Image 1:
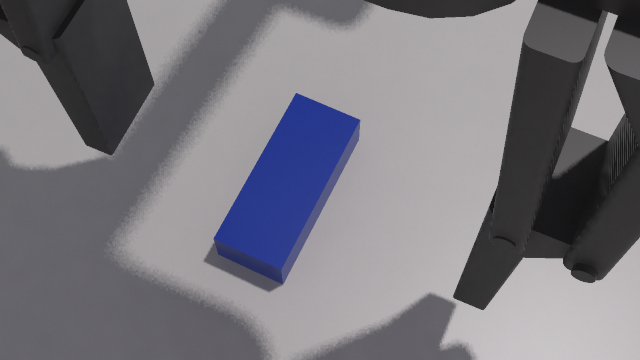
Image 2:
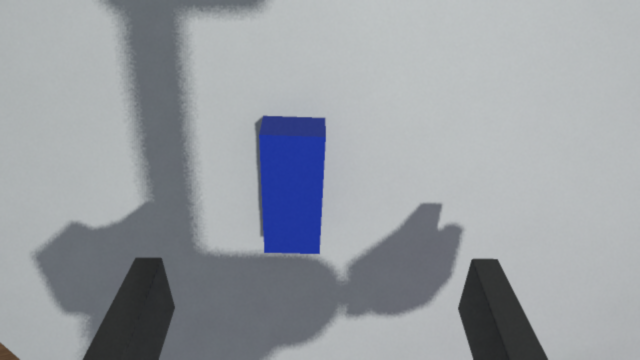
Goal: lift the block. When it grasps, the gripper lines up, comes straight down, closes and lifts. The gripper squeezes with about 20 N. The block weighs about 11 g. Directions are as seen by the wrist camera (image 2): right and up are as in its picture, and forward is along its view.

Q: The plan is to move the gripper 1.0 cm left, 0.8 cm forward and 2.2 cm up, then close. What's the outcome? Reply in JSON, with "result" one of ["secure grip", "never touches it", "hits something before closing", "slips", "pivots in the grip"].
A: {"result": "never touches it"}

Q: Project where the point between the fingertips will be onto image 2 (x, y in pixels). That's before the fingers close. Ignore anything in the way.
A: (285, 210)

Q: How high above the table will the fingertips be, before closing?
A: 2.0 cm
